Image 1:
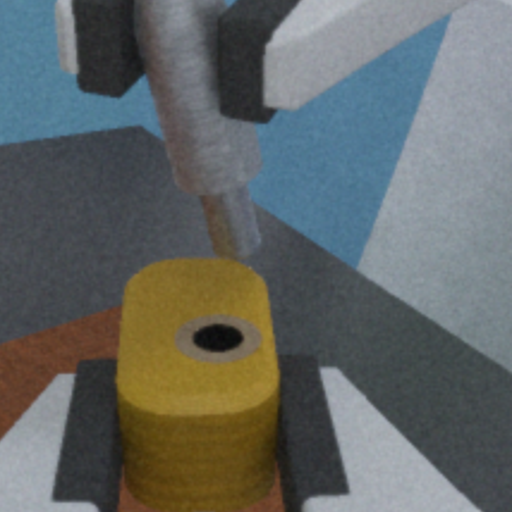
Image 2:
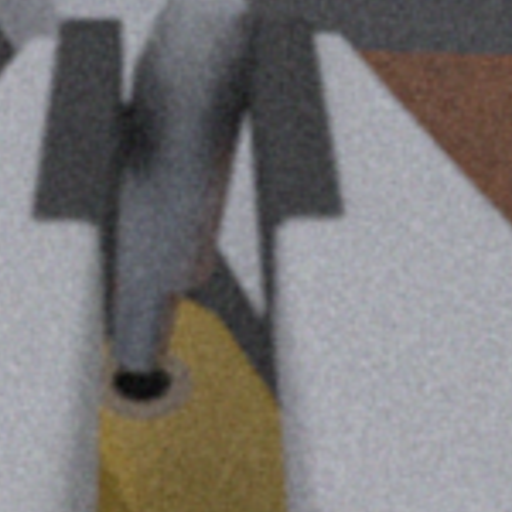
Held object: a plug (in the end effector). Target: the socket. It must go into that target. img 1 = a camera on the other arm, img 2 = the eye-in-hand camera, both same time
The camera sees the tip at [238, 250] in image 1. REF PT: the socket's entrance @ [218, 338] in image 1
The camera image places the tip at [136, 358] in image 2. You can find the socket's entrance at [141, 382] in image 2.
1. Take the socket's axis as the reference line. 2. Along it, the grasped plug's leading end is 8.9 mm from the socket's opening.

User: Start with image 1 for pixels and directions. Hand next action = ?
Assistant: Tilt the plug's tail end 11.2° right and 6.4° away from the camera, pivoting on its tip. Move the plug 2.4 mm left and 4.8 mm towards the camera. Then guide it straight in.
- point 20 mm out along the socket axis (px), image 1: [215, 181]
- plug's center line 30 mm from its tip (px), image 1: [179, 12]
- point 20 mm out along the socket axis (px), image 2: [144, 230]
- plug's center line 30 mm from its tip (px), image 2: [194, 67]
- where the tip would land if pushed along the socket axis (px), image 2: [135, 422]
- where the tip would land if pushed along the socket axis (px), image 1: [238, 315]
